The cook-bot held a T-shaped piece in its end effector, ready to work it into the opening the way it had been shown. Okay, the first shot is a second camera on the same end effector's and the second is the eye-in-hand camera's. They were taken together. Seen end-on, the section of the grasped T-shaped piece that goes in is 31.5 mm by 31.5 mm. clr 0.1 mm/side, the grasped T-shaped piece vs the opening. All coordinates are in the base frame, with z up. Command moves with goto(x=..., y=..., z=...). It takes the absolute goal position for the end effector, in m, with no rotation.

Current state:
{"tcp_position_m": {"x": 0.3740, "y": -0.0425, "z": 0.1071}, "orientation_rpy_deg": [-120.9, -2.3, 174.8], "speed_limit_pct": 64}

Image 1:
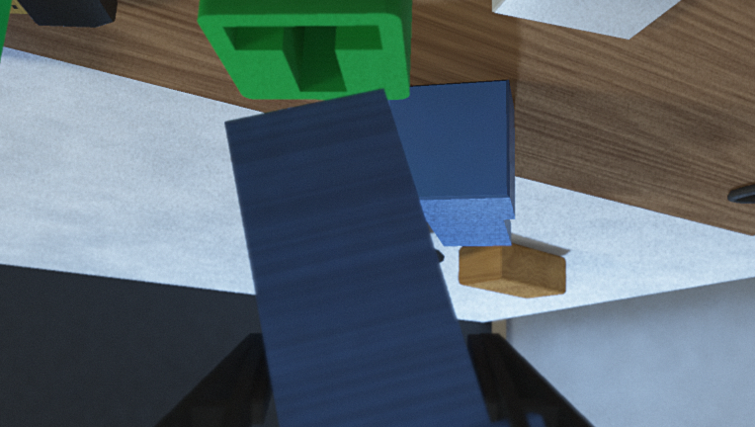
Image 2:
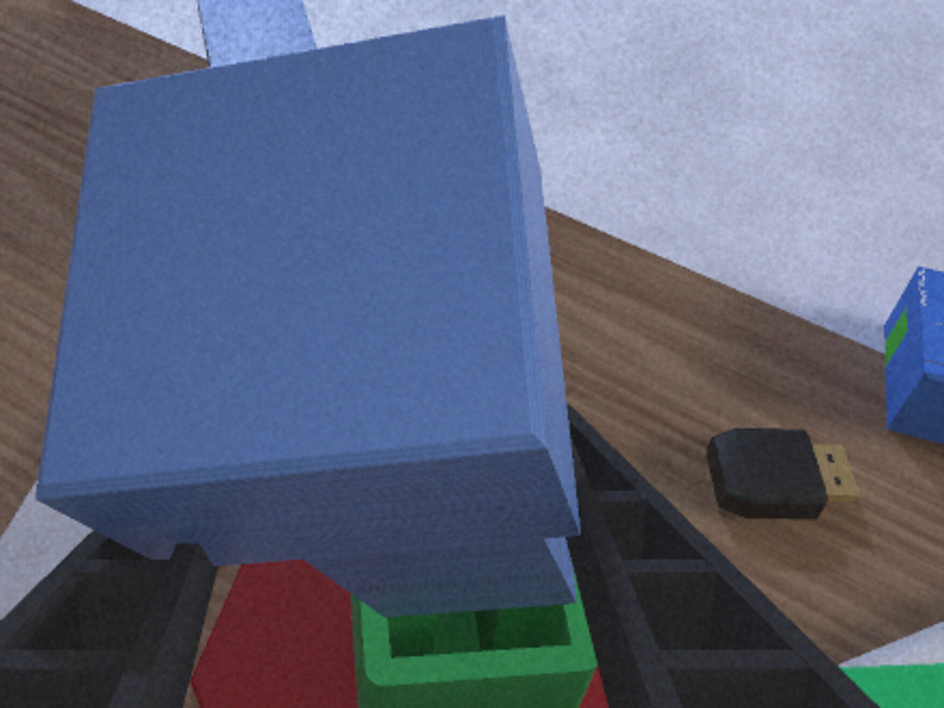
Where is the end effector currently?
{"x": 0.3740, "y": -0.0425, "z": 0.1071}
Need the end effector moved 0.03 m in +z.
goto(x=0.3740, y=-0.0425, z=0.1371)
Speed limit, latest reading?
64%
